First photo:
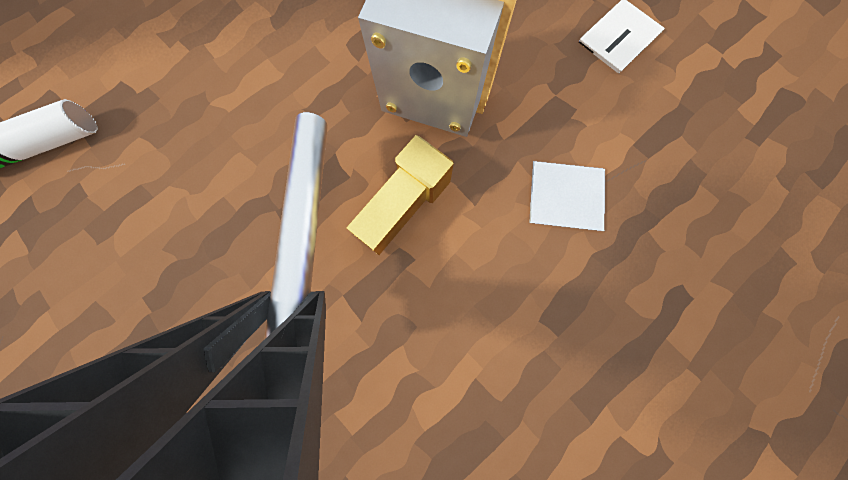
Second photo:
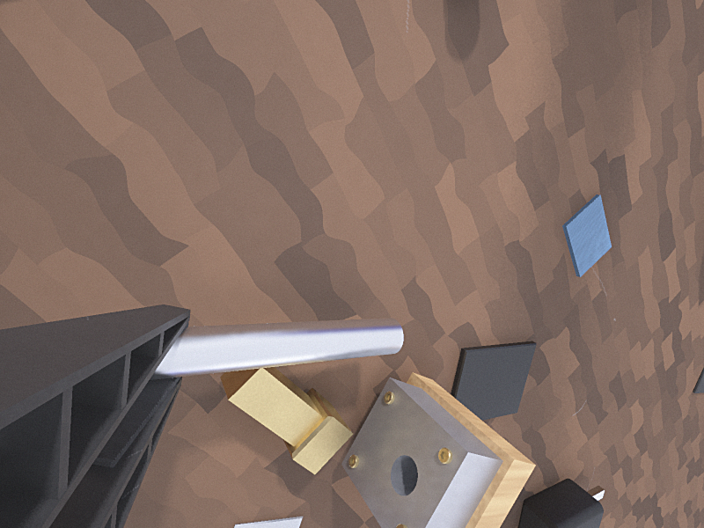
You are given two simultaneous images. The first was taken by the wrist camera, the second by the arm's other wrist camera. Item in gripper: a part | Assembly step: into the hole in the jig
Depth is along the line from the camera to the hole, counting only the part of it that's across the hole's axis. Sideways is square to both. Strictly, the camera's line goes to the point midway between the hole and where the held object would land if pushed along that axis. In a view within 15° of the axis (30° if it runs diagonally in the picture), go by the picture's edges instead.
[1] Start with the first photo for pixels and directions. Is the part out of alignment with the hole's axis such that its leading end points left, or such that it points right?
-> Left

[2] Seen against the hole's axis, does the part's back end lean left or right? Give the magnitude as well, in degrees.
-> Right, 15°

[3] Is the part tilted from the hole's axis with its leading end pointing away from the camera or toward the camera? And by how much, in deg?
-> Away, 14°

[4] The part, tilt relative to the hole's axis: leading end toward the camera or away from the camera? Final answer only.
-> Away

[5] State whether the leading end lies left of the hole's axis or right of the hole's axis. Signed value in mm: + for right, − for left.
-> -28.4

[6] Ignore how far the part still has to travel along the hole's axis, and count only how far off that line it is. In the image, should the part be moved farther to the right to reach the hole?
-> Yes

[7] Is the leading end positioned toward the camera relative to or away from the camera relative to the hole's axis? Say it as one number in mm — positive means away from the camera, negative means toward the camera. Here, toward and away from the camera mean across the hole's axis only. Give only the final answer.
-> 27.7
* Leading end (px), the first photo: x=311, y=123
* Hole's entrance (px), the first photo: x=426, y=77
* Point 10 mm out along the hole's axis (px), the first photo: x=416, y=102
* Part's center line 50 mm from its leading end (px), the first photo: x=295, y=254
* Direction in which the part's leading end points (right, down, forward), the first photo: [-0.01, -0.96, 0.30]
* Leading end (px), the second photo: x=391, y=335
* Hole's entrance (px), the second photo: x=403, y=475
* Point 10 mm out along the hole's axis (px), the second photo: x=381, y=471
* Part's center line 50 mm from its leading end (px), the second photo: x=236, y=347
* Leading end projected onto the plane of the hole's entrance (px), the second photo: x=435, y=354
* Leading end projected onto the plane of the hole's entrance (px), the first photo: x=333, y=75
